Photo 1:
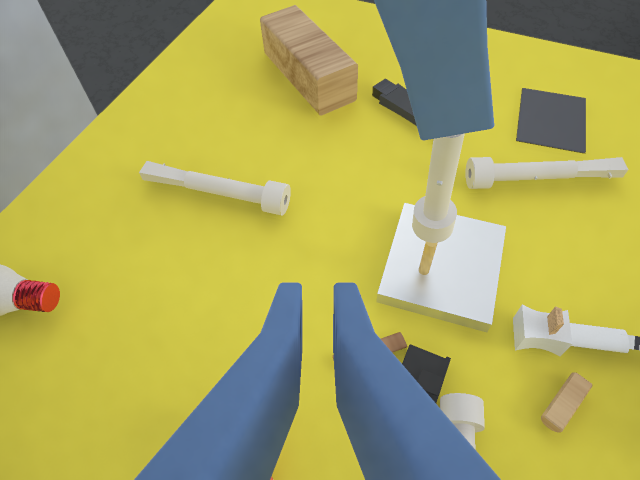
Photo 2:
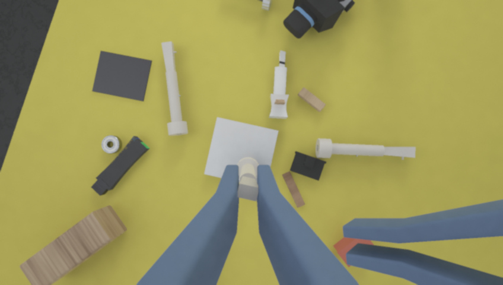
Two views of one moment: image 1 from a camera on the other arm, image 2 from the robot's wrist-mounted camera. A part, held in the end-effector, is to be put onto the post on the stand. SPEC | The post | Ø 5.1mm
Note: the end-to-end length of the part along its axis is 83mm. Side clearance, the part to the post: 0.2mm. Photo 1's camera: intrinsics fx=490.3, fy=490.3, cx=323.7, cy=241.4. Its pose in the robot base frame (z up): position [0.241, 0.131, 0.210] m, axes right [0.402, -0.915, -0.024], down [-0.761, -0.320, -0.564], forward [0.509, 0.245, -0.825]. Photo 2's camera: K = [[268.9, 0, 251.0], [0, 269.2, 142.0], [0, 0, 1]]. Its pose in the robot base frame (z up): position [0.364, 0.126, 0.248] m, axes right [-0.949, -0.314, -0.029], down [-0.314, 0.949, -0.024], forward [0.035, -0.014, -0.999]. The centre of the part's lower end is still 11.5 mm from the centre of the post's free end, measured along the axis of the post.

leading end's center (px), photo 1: x=432, y=226
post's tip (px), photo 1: x=431, y=241
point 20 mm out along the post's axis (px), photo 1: x=439, y=213
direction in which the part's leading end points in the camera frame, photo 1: [0.09, 0.53, 0.84]
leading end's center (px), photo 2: x=247, y=168
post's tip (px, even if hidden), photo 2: x=248, y=165
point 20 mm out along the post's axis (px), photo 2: x=247, y=167
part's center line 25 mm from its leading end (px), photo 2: x=247, y=173
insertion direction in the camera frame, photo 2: [0.03, 0.02, 1.00]
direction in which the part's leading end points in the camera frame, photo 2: [-0.01, -0.03, 1.00]
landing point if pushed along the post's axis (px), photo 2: x=248, y=167
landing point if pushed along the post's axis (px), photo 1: x=428, y=241

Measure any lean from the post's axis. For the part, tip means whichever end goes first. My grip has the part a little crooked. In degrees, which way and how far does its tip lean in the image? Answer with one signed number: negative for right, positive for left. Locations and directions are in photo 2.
2°

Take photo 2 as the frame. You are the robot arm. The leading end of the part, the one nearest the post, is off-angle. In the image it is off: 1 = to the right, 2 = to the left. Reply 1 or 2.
2

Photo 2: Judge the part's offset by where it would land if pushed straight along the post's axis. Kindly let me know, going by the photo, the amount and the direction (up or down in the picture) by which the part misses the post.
Down, 1 mm

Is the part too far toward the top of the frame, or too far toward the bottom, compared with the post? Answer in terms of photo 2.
Too far toward the bottom

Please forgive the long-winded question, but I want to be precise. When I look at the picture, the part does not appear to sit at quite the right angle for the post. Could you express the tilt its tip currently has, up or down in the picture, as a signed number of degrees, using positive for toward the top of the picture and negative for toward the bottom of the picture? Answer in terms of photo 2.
+3°

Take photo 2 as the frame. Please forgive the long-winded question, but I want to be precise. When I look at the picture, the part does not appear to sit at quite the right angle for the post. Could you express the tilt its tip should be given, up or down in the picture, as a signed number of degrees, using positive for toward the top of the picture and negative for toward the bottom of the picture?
-3°
